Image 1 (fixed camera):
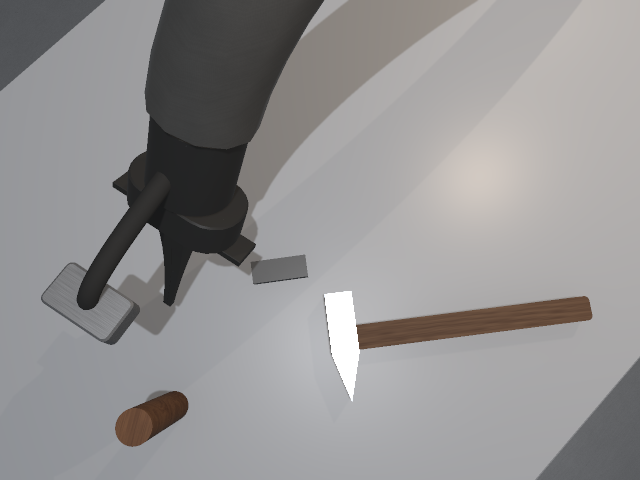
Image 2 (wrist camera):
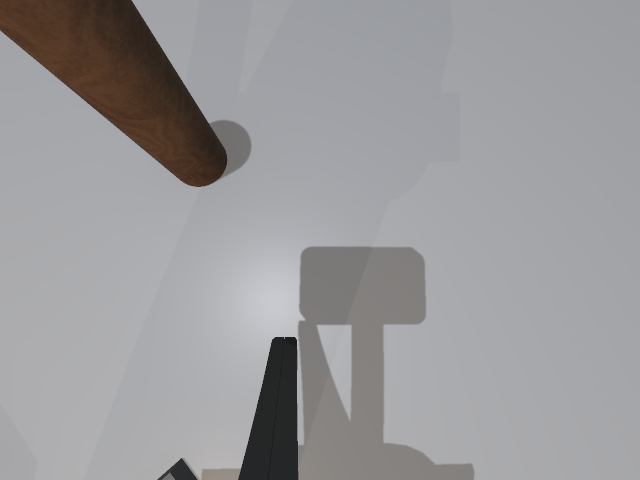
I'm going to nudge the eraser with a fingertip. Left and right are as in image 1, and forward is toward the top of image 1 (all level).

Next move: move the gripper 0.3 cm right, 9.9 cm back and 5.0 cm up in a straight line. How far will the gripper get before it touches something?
About 9.4 cm
